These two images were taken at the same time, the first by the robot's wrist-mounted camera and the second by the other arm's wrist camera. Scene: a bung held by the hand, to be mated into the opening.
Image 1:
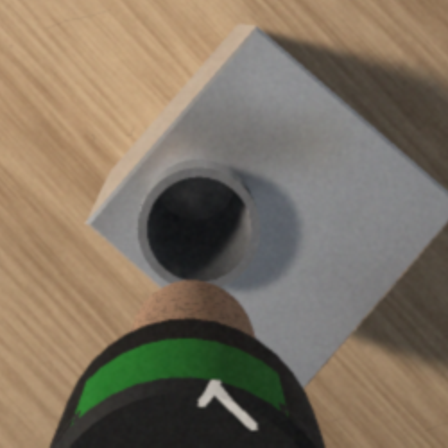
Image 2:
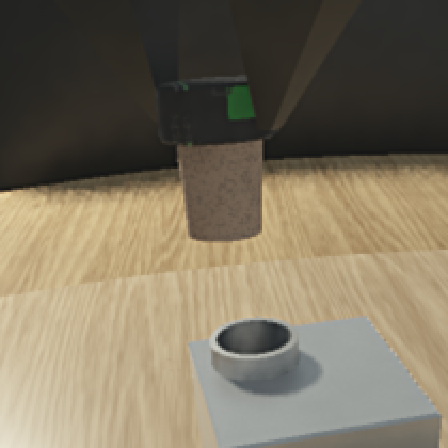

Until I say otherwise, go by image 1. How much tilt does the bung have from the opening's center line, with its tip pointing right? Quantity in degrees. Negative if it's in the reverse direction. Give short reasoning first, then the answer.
Tip at (192, 345)
20 mm back along its center line: (190, 414)
If it were straight, that would be at (194, 425)
The difference has a component of 3.6 px left
At about 7.54 px/mm, that's 3.6 / 7.54 = 0.5 mm
Its tail end leans asin(0.5 / 20) = 1° that way, so its tip points right
So: 1
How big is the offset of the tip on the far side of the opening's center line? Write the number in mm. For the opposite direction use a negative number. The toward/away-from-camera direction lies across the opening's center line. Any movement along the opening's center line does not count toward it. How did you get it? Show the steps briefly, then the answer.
Image 1: tip at (192, 345), opening at (198, 229)
Image 2: tip at (225, 232), opening at (253, 336)
Let g be the gap along the axis, d the offset away from image 1's camera, and s the offset to the right in image 1
s ≈ -2.3 mm
In image 1 it looks 17.9 mm out along the axis: 0.32 g + 0.95 d + 0.02 s = 17.9
In image 2 it looks 30.4 mm out along the axis: 0.89 g - 0.37 d - 0.28 s = 30.4
Solving: g = 36.2 mm, d = 6.7 mm
So: 6.7
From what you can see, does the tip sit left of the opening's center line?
Yes
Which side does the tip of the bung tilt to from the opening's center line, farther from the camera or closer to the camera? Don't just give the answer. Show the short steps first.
Tip at (192, 345)
20 mm back along its center line: (190, 414)
If it were straight, that would be at (194, 425)
The difference has a component of 10.3 px closer to the camera
At about 7.61 px/mm, that's 10.3 / 7.61 = 1.4 mm
Its tail end leans asin(1.4 / 20) = 4° that way, so its tip points farther from the camera
So: Farther
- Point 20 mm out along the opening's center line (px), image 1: (201, 265)
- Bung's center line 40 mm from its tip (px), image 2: (216, 92)
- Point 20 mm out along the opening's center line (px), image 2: (249, 277)
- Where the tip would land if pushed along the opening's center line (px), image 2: (235, 344)
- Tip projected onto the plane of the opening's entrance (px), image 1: (190, 259)
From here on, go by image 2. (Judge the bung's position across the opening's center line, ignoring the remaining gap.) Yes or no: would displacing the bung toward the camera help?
No
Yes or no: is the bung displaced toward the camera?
Yes
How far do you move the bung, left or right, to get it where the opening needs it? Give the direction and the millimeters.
5.8 mm right
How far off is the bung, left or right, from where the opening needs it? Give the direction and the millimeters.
5.8 mm left
